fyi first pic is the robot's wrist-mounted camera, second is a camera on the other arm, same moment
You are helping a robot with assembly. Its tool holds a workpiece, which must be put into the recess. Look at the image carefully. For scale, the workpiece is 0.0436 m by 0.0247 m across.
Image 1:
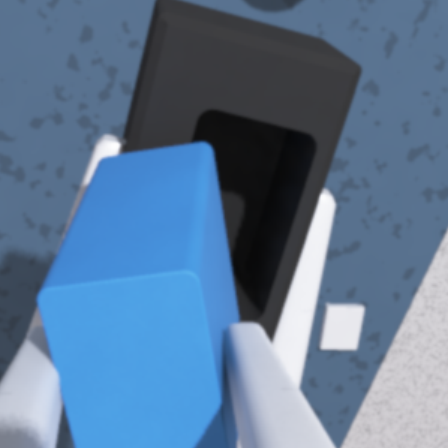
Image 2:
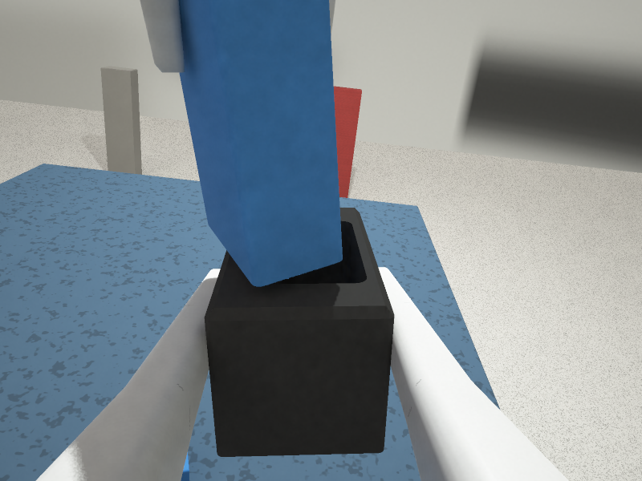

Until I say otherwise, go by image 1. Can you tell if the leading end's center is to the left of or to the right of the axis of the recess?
left
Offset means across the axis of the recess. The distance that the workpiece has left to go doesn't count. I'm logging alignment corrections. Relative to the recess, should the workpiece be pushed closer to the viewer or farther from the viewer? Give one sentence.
It should be pushed closer to the viewer.
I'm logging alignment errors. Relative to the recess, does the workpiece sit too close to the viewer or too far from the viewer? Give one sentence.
It sits too far from the viewer.
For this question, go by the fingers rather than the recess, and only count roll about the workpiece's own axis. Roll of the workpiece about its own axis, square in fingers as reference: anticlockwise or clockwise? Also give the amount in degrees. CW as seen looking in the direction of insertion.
10° anticlockwise
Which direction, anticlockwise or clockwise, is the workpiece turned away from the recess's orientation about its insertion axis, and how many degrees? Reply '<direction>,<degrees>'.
anticlockwise,24
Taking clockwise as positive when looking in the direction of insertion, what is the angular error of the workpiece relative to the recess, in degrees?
-24°
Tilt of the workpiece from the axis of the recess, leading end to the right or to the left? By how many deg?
6° right
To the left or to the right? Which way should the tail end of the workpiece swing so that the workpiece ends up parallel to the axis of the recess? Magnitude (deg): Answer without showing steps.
6° right
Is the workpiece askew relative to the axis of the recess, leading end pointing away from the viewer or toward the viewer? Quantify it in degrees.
2° toward
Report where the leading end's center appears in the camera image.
[170, 244]
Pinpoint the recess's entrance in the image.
[232, 220]
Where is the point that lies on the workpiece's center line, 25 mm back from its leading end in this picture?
[161, 294]
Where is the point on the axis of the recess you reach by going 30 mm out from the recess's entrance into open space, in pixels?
[246, 267]
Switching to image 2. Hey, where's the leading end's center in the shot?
[269, 240]
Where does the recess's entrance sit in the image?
[313, 247]
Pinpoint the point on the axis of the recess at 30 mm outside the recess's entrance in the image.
[314, 148]
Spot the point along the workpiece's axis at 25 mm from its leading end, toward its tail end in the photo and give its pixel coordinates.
[258, 155]
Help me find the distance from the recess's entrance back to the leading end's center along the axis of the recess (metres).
0.0055
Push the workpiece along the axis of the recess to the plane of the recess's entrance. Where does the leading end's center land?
[270, 258]
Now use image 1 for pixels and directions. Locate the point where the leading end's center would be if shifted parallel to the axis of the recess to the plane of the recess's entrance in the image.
[169, 236]
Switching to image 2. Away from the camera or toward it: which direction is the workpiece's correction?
Away from the camera.
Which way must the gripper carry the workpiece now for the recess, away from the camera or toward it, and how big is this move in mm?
Away from the camera, 6.8 mm.
